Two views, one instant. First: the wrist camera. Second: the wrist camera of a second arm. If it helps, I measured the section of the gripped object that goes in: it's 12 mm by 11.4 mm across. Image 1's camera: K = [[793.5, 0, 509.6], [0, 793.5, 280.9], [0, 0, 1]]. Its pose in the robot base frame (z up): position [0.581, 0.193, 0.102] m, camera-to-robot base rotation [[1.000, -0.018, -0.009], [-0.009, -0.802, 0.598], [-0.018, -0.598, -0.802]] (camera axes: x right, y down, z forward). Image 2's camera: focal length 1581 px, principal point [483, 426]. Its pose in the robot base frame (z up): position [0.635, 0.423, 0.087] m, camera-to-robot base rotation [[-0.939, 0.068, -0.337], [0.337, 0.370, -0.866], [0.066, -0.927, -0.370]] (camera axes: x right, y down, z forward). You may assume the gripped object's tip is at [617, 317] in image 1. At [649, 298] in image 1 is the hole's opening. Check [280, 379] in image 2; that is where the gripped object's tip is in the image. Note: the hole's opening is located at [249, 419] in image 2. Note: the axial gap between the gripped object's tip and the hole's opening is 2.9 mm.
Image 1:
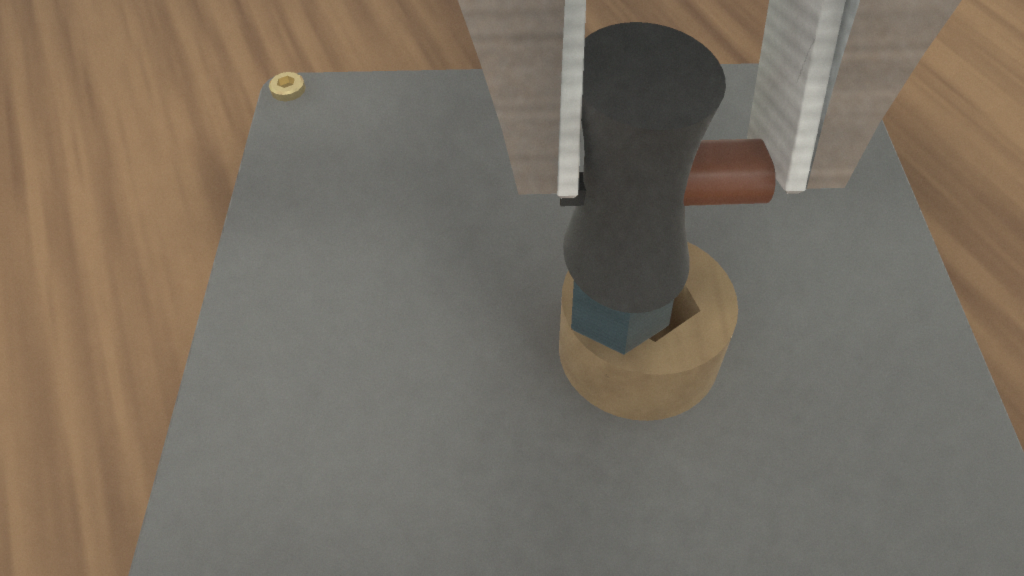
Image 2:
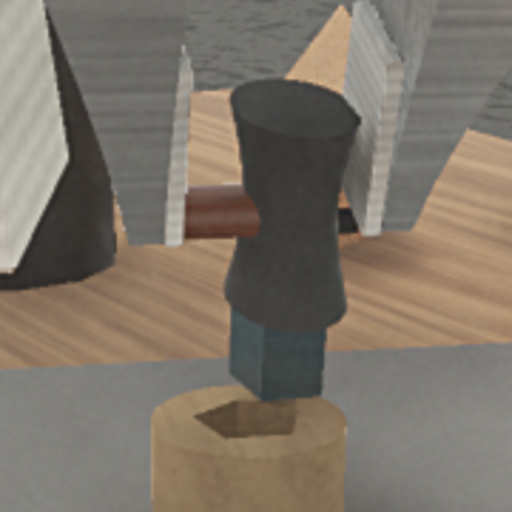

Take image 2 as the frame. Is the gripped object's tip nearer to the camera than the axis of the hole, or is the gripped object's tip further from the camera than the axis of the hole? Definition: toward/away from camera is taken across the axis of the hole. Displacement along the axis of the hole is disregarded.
Further

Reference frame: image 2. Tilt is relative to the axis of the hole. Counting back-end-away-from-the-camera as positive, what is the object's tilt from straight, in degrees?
-8 degrees

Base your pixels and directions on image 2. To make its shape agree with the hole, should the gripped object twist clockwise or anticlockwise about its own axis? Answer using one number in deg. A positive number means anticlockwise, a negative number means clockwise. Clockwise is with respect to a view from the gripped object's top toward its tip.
-1
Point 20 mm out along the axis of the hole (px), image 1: [671, 193]
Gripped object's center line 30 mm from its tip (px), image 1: [642, 109]
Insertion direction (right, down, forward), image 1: [0.02, 0.60, 0.80]
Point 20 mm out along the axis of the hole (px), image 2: [251, 254]
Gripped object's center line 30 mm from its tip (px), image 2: [293, 143]
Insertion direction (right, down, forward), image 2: [-0.07, 0.93, 0.37]
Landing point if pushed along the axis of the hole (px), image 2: [280, 401]
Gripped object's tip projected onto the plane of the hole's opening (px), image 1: [615, 330]

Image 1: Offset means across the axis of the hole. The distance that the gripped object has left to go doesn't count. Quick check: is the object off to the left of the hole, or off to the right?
It's off to the left.

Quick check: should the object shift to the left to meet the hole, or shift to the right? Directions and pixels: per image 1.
It should shift to the right.
